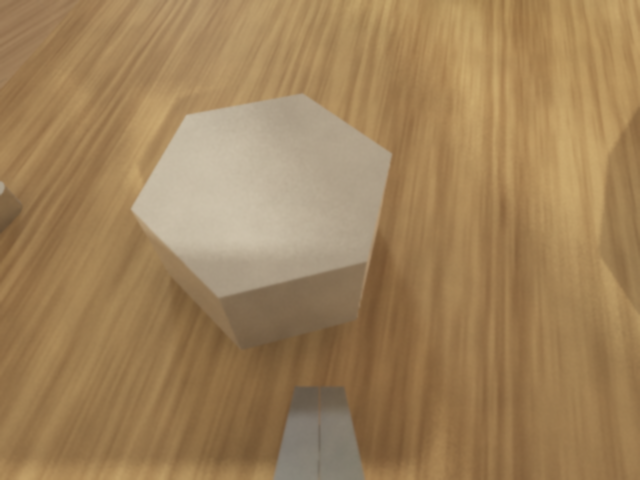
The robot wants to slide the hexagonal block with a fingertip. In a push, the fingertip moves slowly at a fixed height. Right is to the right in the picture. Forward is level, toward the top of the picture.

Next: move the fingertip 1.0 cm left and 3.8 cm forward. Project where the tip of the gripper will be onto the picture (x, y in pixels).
(289, 285)

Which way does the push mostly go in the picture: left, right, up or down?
up

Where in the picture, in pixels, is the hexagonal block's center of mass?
(272, 218)

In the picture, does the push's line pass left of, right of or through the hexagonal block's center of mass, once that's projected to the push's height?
Through it

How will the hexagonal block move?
It slides along with almost no turn.
